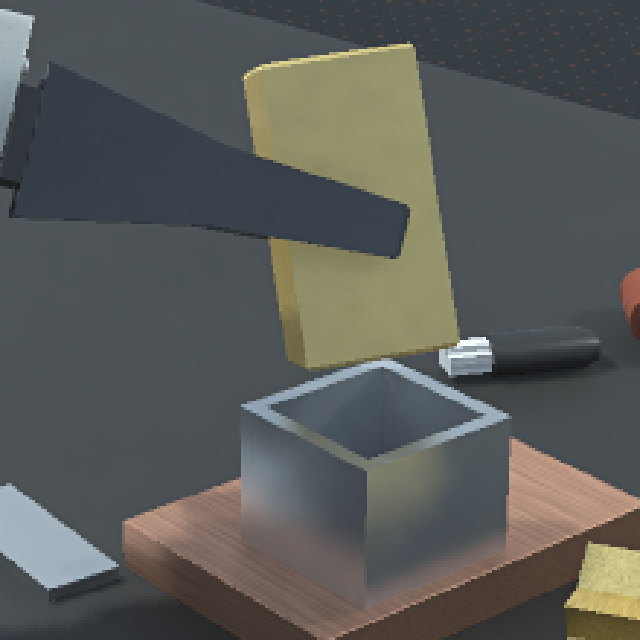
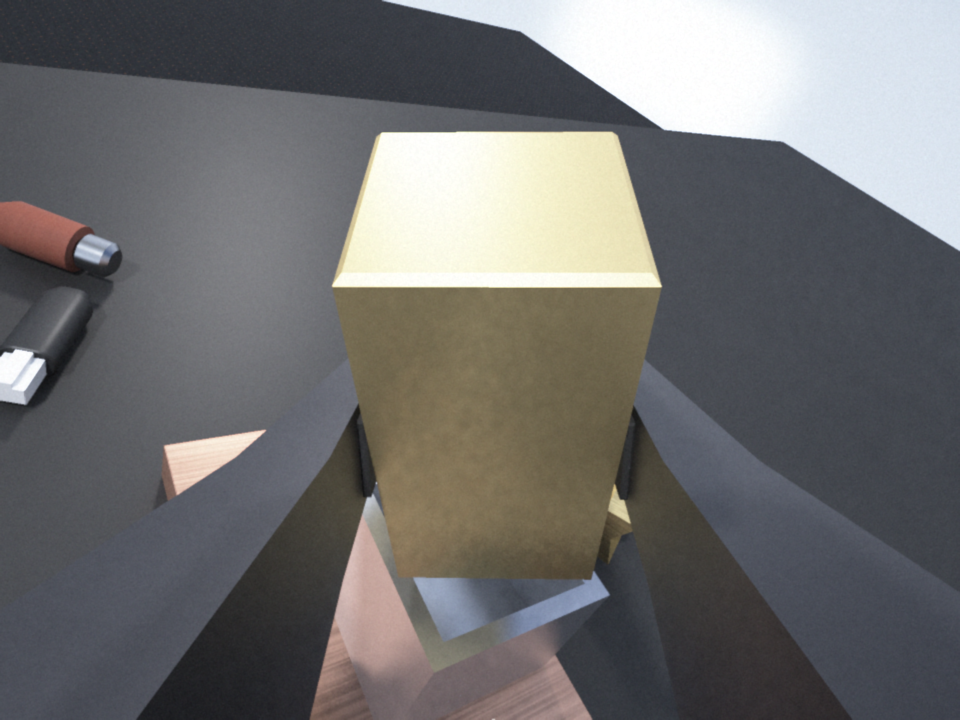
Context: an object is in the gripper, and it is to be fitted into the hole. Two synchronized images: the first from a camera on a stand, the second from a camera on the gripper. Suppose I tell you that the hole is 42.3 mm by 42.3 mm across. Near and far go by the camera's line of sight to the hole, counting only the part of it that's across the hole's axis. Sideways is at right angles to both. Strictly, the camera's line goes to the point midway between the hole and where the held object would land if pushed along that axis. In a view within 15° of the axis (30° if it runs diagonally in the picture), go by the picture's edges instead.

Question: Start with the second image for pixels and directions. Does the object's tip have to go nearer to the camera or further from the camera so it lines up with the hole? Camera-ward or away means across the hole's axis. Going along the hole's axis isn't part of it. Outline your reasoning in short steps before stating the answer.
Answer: The second image: leading end at [494, 498], hole at [477, 534]
The first image: leading end at [372, 355], hole at [375, 411]
Let g be the gap along the axis, d the offset away from the second image's camera, and s the offset to the right in the second image
s ≈ -0.9 mm
In the second image it looks 9.1 mm out along the axis: 0.64 g + 0.77 d = 9.1
In the first image it looks 14.9 mm out along the axis: 0.91 g - 0.1 d - 0.41 s = 14.9
Solving: g = 15.8 mm, d = -1.3 mm
Final answer: Further
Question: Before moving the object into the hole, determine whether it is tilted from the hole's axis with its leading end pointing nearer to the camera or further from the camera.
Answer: Further
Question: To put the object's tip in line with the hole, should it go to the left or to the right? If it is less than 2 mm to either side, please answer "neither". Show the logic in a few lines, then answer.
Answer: Leading end at [494, 498], hole at [477, 534]
Gap along the axis ≈ 15.9 mm
Pushed straight in, it lands at [472, 536]
Its miss has a component of 3.6 px to the left
Scale that way ≈ 4.03 px/mm
Offset = 3.6 / 4.03 = 0.9 mm
Final answer: neither
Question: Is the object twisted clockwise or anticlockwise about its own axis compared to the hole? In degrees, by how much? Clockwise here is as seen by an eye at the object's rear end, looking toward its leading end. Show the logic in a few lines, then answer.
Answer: Across its leading end, its midline runs from [413, 497] to [576, 499]
Matched to the hole, that would run from [421, 535] to [562, 464]
So it's rolled about 31° clockwise
Final answer: Clockwise, 31 degrees
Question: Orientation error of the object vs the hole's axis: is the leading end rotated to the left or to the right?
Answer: Right
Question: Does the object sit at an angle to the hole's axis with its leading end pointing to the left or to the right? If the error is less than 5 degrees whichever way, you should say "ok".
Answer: Right
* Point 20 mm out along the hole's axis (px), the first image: [376, 343]
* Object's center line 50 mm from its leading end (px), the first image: [343, 171]
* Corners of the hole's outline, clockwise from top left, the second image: [369, 485], [502, 455], [584, 583], [443, 642]
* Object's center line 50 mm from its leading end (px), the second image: [495, 344]
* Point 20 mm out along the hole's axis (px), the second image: [506, 486]
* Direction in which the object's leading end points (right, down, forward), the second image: [0.01, 0.71, 0.71]
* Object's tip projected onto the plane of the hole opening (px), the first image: [371, 409]
